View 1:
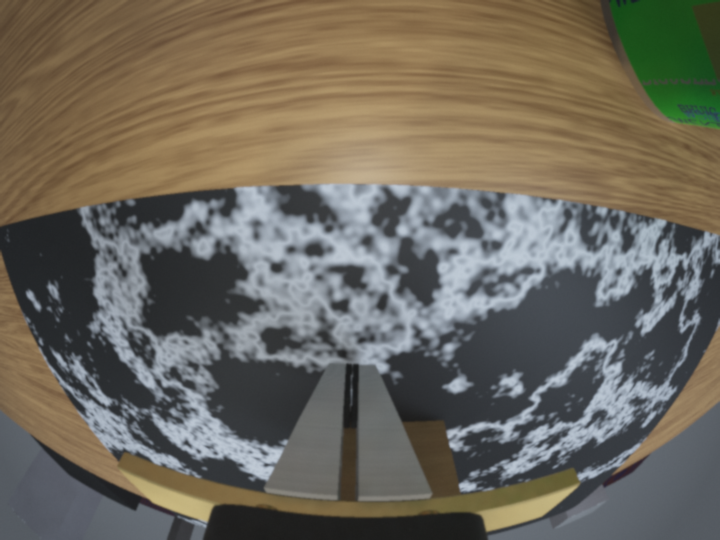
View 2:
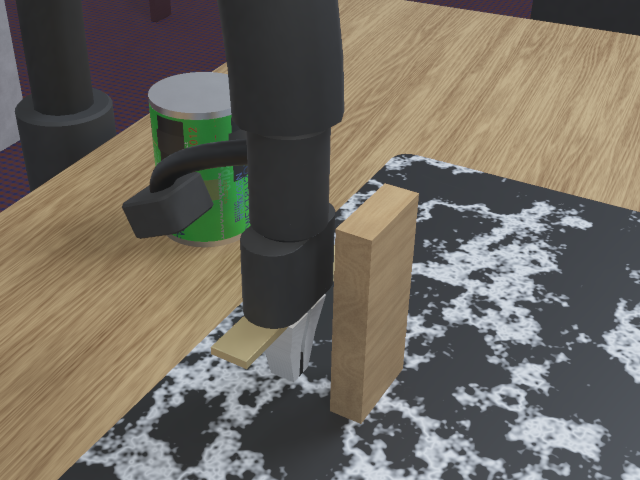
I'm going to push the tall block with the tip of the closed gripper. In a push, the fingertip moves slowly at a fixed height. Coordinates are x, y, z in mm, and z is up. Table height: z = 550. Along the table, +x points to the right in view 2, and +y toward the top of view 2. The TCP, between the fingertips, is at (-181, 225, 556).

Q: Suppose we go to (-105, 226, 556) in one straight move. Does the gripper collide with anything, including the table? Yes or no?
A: Yes
